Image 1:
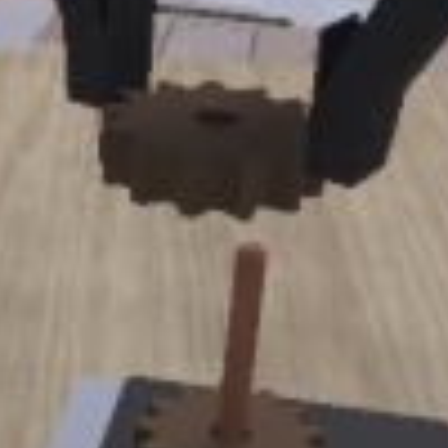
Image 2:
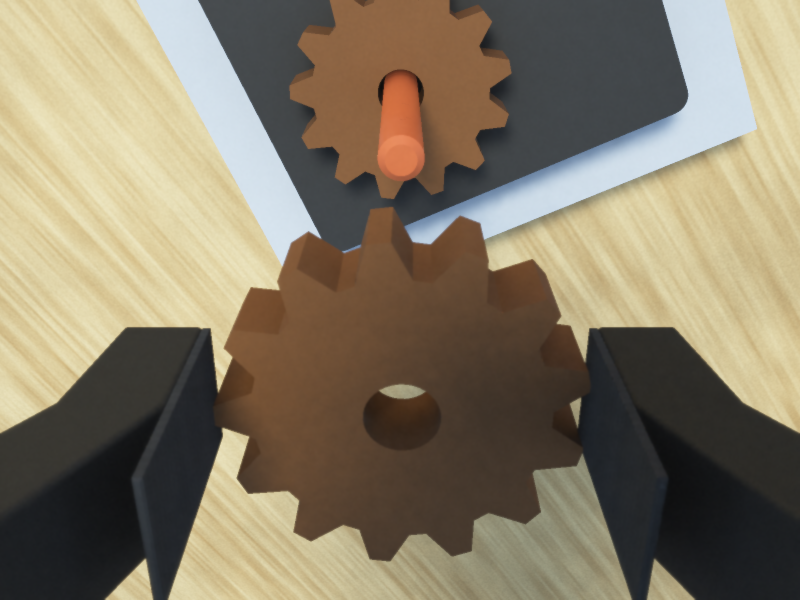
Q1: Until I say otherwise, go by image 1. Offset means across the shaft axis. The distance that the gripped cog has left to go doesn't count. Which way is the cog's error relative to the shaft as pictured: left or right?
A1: Left
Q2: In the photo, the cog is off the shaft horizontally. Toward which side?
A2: The left side
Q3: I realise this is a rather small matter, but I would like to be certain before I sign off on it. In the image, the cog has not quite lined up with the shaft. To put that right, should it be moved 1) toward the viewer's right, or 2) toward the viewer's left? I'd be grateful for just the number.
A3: 1
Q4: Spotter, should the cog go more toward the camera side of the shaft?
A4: No
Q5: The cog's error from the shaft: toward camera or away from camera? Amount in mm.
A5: Toward camera, 18.8 mm.
